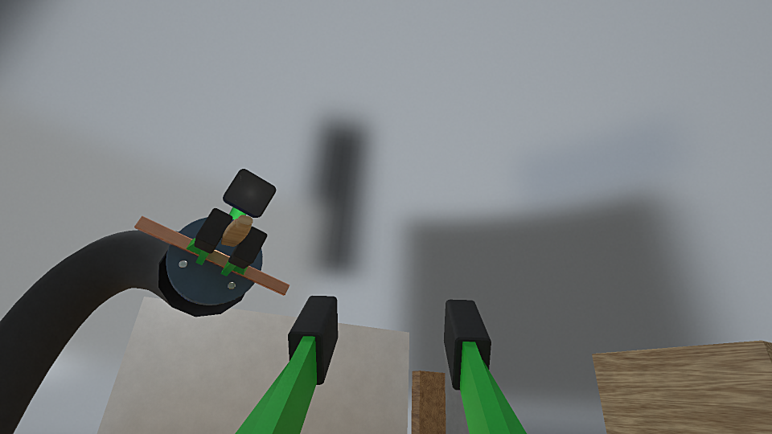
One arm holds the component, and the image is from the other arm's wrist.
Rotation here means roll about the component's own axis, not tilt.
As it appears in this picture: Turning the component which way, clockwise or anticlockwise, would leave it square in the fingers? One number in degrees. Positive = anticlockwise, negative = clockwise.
-15
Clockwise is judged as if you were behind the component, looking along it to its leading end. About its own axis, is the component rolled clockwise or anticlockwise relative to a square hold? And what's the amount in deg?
Clockwise, 15°
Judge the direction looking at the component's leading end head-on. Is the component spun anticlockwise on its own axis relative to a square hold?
Yes
